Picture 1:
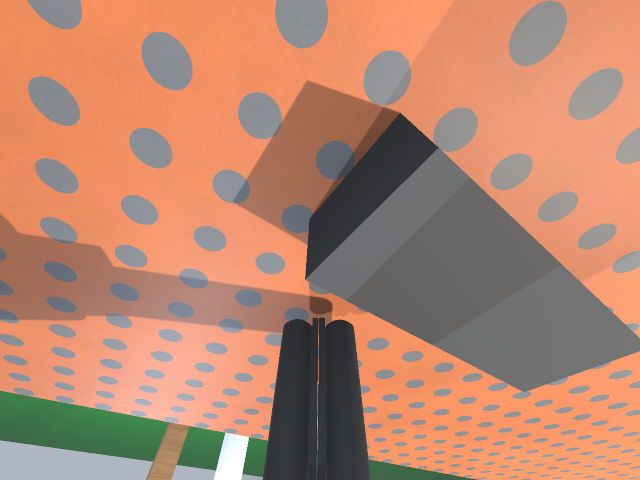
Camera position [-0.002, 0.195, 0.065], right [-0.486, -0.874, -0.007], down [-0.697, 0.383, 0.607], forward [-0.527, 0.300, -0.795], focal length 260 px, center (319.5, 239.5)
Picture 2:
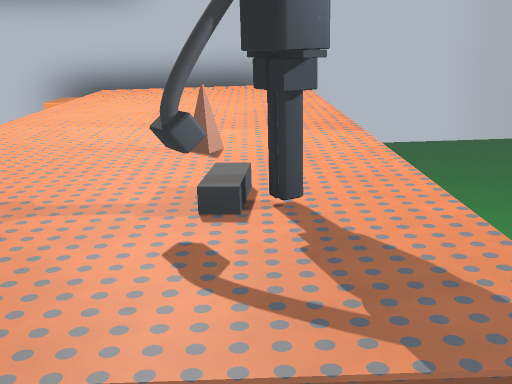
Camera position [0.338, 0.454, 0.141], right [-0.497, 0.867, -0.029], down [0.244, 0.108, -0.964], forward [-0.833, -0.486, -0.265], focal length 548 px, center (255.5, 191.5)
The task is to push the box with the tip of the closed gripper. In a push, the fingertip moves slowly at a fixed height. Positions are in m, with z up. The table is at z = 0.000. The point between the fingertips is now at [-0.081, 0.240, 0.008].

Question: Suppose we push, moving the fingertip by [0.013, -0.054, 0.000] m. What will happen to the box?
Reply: It slides, and turns clockwise by about 20° (seen from above).

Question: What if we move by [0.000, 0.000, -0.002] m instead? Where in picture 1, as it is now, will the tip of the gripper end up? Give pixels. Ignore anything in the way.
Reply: [318, 331]
